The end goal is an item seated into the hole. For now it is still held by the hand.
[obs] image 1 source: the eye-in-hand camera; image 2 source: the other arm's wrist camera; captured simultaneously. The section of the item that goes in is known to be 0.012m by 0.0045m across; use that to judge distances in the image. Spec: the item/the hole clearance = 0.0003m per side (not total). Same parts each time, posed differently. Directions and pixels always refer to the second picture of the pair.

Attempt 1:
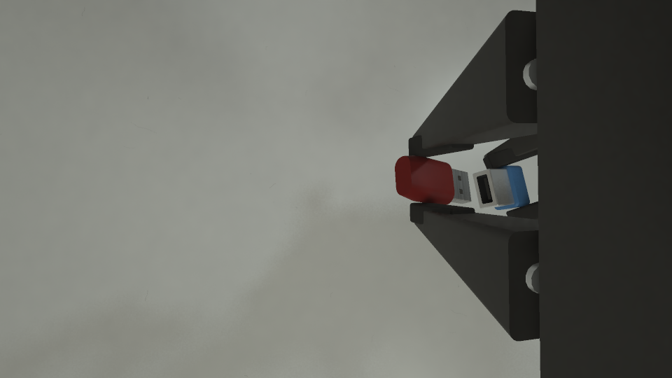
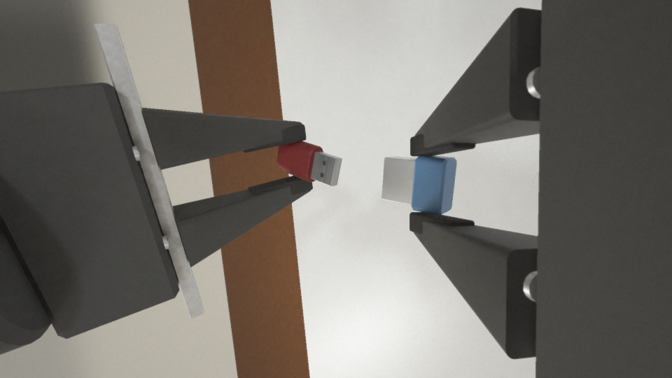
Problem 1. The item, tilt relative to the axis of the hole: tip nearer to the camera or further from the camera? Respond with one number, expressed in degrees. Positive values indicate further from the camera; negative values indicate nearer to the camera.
+2
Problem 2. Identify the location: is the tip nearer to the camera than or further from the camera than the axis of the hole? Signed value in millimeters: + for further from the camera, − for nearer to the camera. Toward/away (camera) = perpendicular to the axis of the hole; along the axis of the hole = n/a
-5.6
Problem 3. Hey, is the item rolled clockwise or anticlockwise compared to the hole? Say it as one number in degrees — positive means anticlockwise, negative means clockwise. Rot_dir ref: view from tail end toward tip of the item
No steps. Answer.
+1
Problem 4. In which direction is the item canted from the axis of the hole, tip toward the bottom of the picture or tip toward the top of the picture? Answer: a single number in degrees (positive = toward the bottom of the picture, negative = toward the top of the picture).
+9
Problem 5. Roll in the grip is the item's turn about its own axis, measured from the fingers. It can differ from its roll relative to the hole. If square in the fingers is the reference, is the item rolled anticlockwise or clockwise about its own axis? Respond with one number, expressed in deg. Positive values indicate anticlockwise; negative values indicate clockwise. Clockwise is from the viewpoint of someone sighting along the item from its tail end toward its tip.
+14

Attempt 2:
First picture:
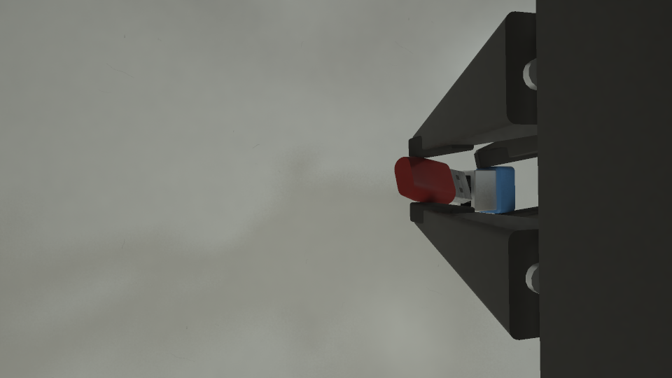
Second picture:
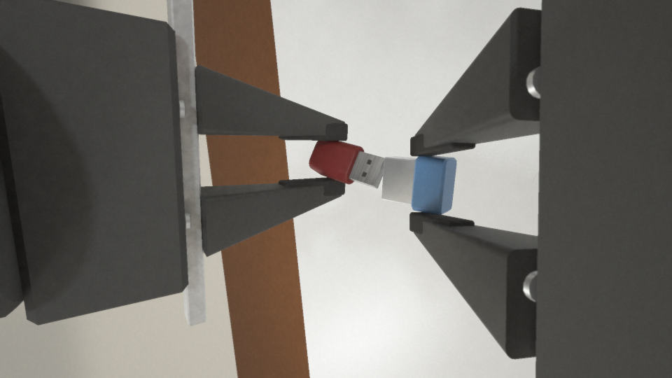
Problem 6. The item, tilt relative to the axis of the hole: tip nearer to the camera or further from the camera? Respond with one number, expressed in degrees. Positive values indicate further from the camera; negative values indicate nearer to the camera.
+5
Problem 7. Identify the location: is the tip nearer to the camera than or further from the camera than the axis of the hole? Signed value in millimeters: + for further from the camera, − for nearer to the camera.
-1.5
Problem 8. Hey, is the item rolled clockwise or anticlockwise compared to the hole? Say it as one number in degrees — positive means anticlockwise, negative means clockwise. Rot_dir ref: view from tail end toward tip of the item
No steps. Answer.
+23
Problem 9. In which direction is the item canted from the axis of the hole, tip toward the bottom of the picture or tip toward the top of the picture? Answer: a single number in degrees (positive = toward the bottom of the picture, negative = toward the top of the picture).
+8
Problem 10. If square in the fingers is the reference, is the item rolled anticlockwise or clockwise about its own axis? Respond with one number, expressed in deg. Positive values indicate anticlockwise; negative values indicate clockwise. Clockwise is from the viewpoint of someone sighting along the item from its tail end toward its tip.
+23

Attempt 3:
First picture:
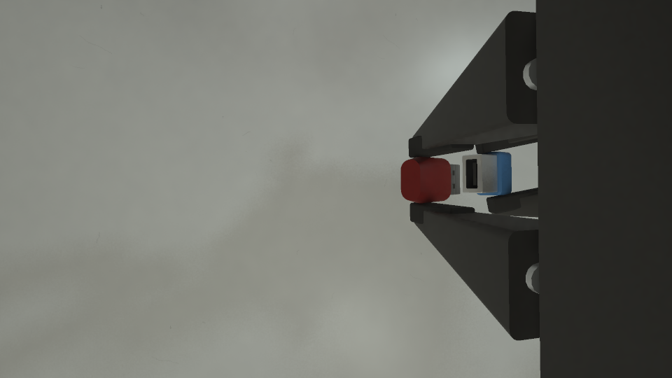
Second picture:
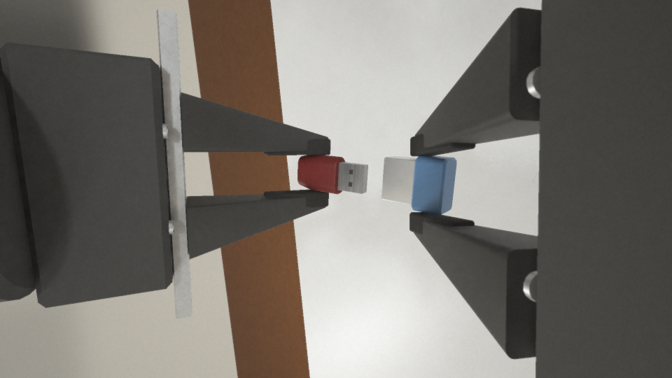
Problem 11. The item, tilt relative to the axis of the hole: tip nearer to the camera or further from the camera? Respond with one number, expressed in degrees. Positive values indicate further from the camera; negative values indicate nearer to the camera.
+7
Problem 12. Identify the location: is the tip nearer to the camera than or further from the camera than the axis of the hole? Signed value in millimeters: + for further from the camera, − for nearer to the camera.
+1.2
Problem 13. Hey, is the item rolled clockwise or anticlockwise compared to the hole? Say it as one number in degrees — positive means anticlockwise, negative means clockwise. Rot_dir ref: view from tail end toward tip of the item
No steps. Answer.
0
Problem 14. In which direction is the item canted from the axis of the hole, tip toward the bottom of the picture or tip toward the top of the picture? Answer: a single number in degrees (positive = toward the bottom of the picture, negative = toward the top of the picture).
-1
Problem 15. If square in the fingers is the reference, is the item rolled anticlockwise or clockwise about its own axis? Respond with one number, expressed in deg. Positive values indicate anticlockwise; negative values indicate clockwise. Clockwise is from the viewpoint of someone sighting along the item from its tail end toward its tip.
0
